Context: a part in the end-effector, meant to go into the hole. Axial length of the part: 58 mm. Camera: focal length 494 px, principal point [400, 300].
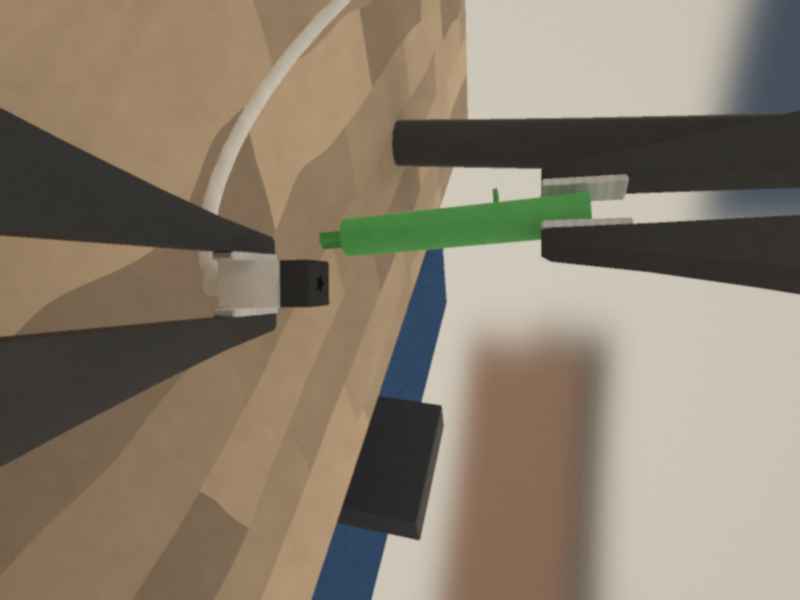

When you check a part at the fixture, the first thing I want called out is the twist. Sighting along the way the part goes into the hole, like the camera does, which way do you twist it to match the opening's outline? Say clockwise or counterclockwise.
counterclockwise

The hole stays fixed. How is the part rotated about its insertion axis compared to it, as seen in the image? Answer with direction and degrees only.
clockwise 12 degrees

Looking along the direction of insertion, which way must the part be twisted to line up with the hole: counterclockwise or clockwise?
counterclockwise

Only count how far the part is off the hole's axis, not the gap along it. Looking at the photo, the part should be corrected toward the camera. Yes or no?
Yes

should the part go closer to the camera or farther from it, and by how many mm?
closer to the camera, 1.3 mm

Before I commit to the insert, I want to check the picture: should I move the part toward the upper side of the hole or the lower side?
Move it toward the lower side in the picture.

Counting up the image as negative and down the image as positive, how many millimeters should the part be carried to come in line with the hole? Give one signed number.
+10.0 mm

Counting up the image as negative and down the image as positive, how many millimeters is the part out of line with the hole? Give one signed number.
-10.0 mm

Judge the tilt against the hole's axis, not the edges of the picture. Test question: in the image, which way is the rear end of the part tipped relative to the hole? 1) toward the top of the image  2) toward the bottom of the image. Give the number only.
1

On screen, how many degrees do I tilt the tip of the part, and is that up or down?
3°, up

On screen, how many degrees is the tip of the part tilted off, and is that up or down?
3°, down
